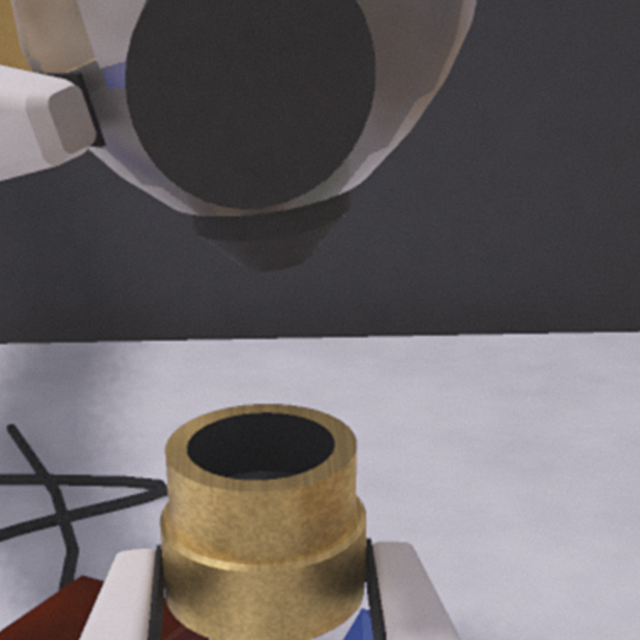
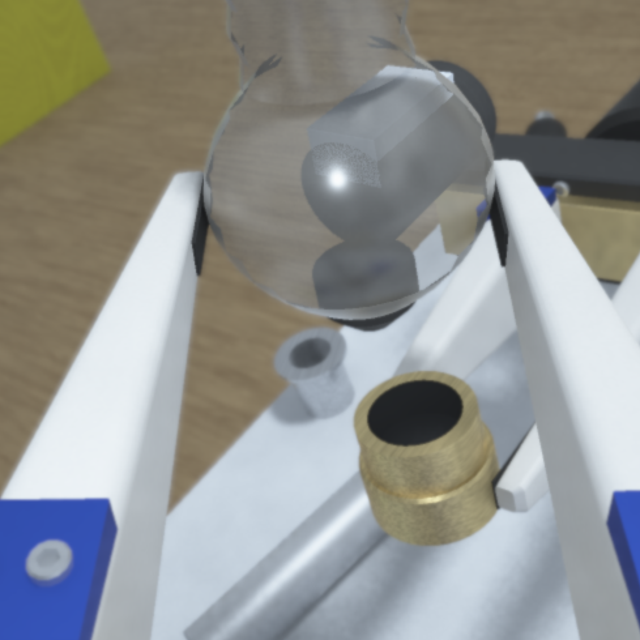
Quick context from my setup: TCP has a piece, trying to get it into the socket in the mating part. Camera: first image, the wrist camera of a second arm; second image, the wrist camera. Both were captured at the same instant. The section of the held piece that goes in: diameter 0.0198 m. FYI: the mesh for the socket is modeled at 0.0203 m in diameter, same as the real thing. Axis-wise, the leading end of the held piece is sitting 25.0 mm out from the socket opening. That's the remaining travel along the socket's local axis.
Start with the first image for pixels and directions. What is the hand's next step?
Tilt the piece's rear end 6° to the right, pivoting on its tip. Move the piece 2.7 mm to the left and 1.9 mm toward the viewer. Then guide it straight in.
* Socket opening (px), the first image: [260, 444]
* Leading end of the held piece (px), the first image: [276, 258]
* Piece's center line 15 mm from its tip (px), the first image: [261, 135]
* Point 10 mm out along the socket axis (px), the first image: [258, 376]
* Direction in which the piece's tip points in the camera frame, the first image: [0.16, 0.82, 0.55]
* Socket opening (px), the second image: [414, 411]
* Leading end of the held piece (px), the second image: [372, 317]
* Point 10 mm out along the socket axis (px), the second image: [404, 374]
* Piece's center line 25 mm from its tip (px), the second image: [352, 210]
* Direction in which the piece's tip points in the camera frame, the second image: [0.19, 0.84, 0.51]
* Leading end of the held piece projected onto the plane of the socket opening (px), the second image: [399, 414]
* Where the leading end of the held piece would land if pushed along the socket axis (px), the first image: [279, 437]
